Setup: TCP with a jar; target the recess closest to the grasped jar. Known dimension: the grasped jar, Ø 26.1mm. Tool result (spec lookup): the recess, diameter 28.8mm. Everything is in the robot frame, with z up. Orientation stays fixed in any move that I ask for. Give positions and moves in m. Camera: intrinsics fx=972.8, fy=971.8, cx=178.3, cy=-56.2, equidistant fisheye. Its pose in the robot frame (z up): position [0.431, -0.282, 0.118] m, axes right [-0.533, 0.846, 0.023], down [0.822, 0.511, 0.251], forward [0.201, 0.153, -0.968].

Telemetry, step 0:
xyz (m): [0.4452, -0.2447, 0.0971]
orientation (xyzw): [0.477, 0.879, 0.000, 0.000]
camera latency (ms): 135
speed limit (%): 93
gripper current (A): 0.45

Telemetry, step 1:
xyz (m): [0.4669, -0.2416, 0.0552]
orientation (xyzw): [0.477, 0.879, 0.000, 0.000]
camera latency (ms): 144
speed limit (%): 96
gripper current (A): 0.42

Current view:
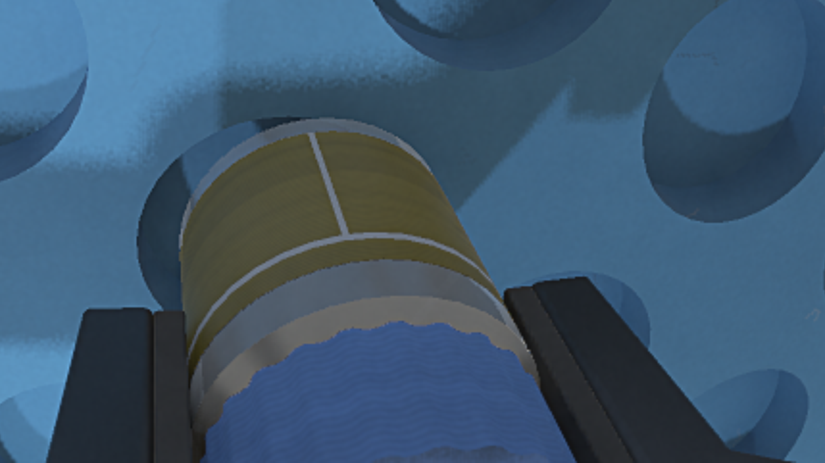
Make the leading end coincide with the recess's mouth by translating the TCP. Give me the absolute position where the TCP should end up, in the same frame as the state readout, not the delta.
[0.4713, -0.2423, 0.0523]
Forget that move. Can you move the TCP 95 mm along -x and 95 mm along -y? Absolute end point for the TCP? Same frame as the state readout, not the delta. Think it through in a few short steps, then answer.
Now at [0.4669, -0.2416, 0.0552]
Move by [-0.0950, -0.0950, 0.0000]
x: 0.4669 - 0.0950 = 0.3719
y: -0.2416 - 0.0950 = -0.3366
z: 0.0552 + 0.0000 = 0.0552
Final answer: [0.3719, -0.3366, 0.0552]
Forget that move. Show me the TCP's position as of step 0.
[0.4452, -0.2447, 0.0971]
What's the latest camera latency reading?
144 ms
